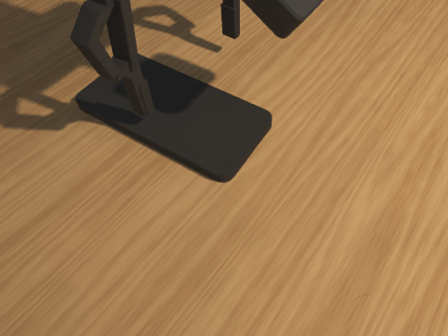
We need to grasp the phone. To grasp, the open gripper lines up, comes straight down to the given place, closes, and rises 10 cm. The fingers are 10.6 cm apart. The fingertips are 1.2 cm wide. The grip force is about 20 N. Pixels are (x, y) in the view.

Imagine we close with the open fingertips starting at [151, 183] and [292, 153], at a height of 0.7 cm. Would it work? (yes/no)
no
